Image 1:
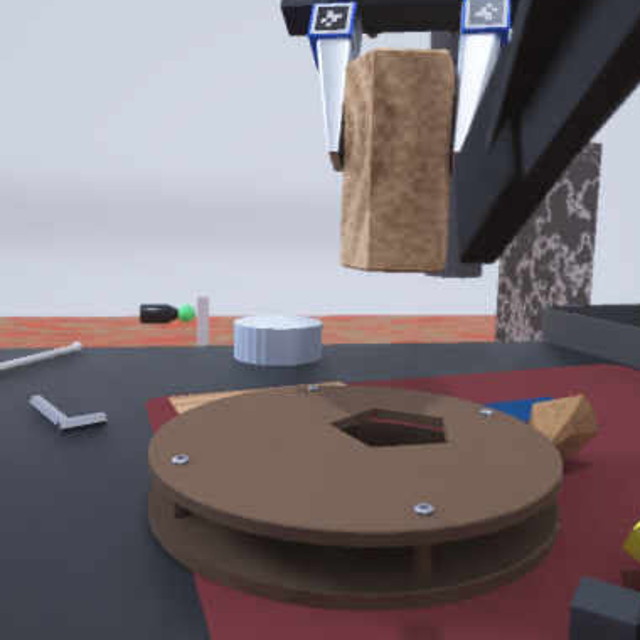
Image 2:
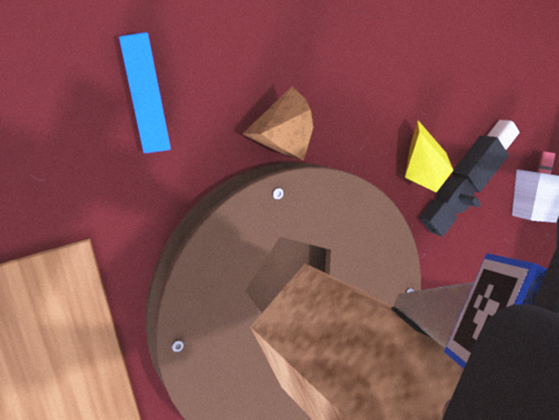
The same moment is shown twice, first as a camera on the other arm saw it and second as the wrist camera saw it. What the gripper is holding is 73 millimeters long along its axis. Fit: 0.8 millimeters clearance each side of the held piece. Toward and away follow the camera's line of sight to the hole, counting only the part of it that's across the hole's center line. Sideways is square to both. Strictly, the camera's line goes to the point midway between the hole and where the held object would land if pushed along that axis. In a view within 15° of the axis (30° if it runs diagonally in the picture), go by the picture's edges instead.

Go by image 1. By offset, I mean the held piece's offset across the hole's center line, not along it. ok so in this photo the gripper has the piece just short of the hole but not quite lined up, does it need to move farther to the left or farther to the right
farther to the right
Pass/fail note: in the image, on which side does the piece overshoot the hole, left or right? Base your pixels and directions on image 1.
Left
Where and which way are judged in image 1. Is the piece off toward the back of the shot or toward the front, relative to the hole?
Toward the back
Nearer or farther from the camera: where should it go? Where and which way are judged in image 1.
nearer
